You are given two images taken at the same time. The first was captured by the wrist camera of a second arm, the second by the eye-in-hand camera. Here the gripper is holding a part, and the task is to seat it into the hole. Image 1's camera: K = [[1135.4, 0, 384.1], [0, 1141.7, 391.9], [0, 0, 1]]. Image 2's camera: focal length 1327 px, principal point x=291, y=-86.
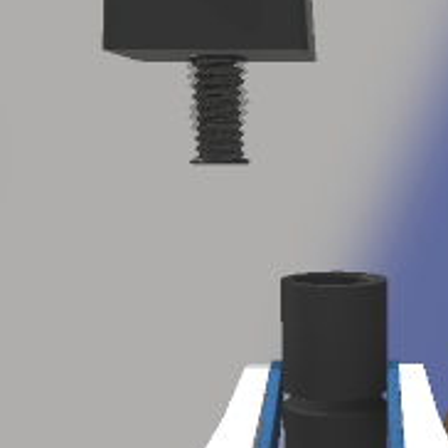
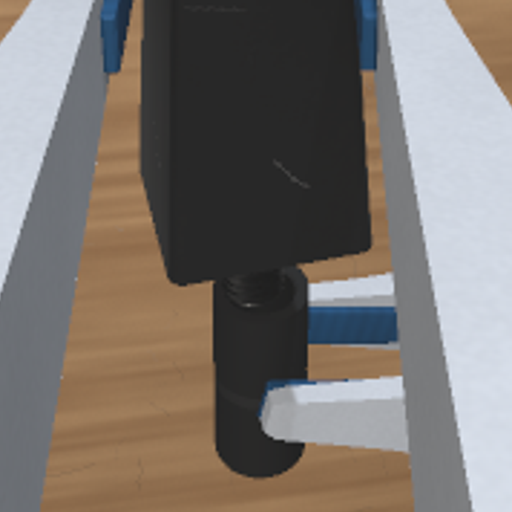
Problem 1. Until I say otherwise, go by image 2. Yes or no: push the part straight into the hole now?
No. Shift the part 1.1 mm right and 15.3 mm away from the camera. Then push it straight in.
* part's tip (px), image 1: x=220, y=164
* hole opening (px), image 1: x=334, y=278
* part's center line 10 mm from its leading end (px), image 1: x=217, y=83
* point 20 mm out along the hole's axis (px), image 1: x=332, y=117
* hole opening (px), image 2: x=261, y=287
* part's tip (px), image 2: x=252, y=287
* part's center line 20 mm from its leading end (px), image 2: x=249, y=158
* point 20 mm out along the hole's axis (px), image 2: x=261, y=173
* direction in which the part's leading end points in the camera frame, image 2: [0.00, 0.89, 0.45]
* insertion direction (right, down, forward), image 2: [-0.01, 0.89, 0.45]
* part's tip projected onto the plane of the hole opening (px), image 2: x=252, y=370
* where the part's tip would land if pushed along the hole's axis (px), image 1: x=224, y=274
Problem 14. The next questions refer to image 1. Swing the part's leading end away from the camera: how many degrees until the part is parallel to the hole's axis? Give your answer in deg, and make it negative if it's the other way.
1
